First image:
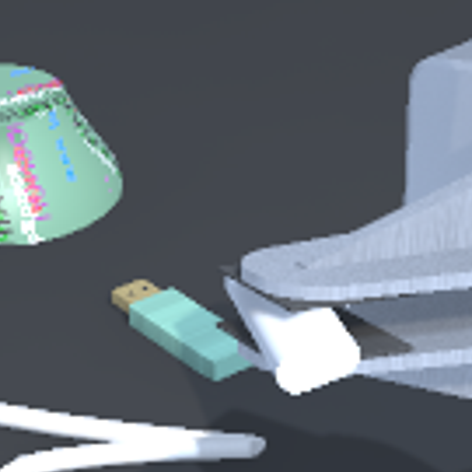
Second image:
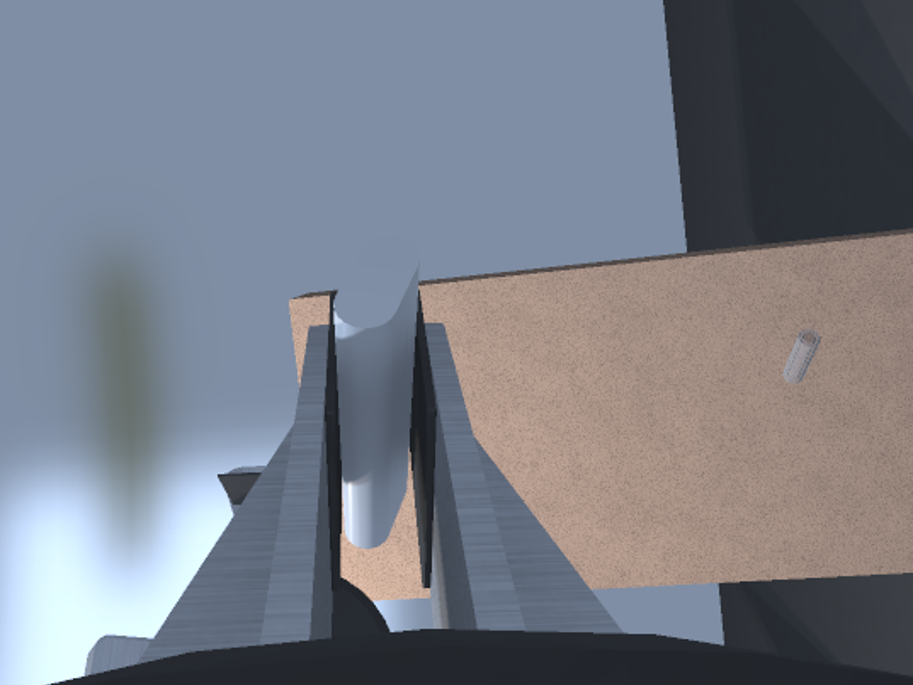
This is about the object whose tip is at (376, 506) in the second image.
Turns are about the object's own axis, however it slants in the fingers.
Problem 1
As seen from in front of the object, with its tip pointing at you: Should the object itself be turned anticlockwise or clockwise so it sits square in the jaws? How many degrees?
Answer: clockwise, 22 degrees
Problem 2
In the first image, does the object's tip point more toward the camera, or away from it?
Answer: toward
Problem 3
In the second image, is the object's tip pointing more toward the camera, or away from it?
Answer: away
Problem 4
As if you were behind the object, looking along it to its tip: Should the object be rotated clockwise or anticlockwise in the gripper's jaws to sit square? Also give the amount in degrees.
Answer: anticlockwise, 22 degrees
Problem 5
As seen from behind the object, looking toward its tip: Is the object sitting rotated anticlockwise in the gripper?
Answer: no
